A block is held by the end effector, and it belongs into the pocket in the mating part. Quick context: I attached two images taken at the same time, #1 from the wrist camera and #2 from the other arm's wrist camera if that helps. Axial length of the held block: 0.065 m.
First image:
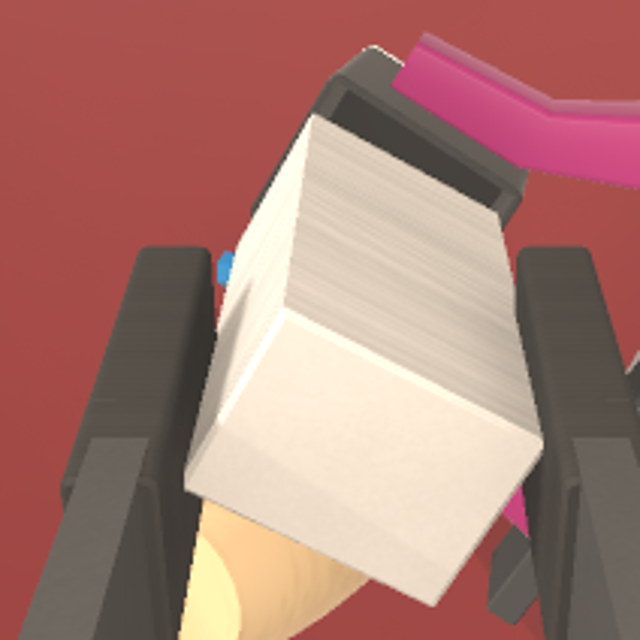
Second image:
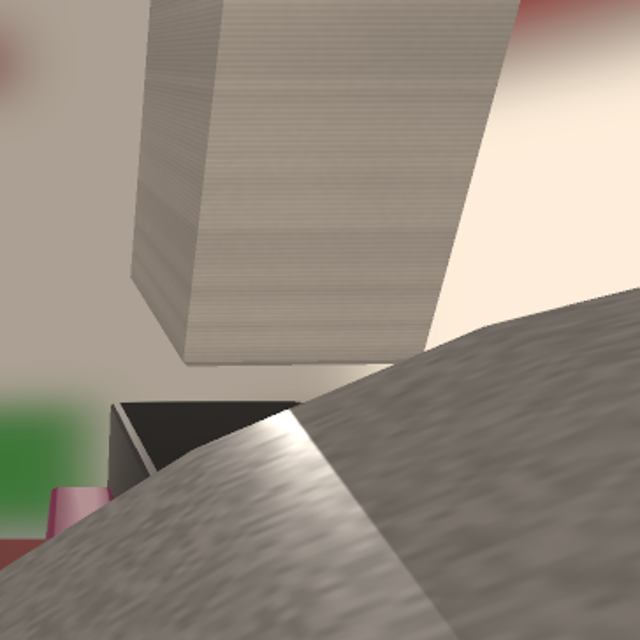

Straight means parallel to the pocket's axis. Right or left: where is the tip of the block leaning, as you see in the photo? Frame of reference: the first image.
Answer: left
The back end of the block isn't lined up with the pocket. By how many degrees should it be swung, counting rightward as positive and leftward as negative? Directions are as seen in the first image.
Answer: -9°
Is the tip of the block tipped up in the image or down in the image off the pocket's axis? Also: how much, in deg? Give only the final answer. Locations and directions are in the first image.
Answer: Up, 6 degrees
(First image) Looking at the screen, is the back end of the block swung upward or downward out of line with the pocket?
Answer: downward
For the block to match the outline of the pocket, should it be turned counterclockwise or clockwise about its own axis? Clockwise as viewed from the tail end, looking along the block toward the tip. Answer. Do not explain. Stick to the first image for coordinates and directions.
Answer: Clockwise
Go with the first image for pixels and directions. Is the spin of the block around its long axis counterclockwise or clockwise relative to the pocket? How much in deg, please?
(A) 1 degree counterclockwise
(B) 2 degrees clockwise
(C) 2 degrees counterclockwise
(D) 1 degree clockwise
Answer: C
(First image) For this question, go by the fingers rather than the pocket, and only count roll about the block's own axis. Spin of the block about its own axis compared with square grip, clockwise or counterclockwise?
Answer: Clockwise
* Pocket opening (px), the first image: x=383, y=206
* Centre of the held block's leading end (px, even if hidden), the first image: x=366, y=227
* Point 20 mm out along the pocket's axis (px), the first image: x=360, y=242
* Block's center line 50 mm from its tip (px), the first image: x=363, y=396
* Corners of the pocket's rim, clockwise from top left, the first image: x=336, y=81, x=515, y=197, x=428, y=324, x=256, y=214
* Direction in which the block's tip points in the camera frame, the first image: [0.00, -0.41, 0.91]
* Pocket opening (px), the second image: x=242, y=435
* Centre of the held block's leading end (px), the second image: x=252, y=317
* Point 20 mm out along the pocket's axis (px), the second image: x=259, y=252
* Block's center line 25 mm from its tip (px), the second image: x=292, y=55
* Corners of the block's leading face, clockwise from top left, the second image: x=136, y=284, x=299, y=282, x=409, y=363, x=188, y=366
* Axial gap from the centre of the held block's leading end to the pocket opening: 13.2 mm
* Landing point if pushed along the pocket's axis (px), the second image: x=241, y=434
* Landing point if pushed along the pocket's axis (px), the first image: x=381, y=204
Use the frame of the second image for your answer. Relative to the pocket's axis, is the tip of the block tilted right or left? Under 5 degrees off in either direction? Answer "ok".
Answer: ok
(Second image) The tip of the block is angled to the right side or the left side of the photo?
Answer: It is angled to the left side.
